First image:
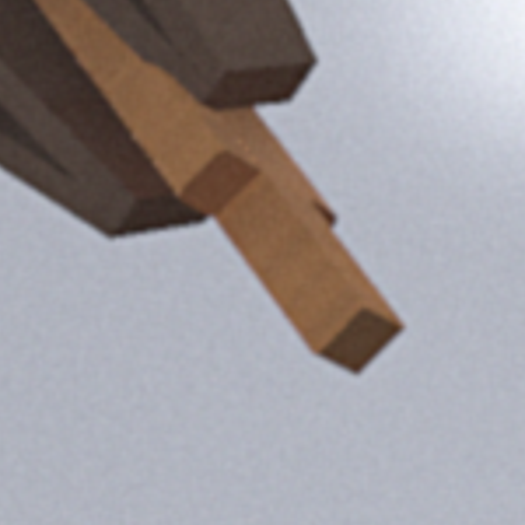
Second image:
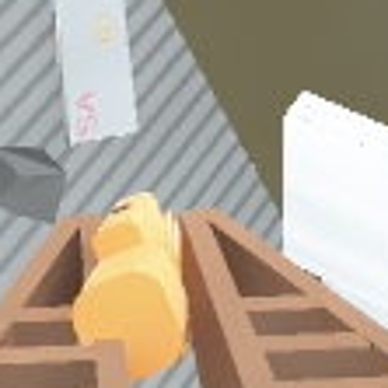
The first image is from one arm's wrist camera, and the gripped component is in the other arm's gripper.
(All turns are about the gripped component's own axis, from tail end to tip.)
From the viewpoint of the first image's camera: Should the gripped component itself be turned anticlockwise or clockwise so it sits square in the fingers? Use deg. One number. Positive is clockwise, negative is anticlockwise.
-19
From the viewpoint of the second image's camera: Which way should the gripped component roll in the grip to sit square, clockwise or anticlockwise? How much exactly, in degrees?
clockwise, 19 deg
